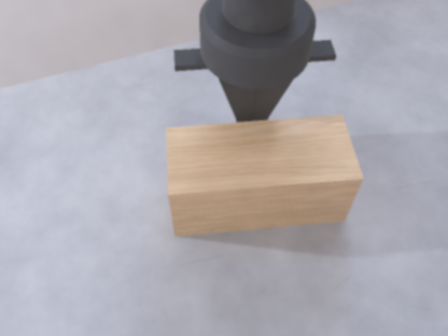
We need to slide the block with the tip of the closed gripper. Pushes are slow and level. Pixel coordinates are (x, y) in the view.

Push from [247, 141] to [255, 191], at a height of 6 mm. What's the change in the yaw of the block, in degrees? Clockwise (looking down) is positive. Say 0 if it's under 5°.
0
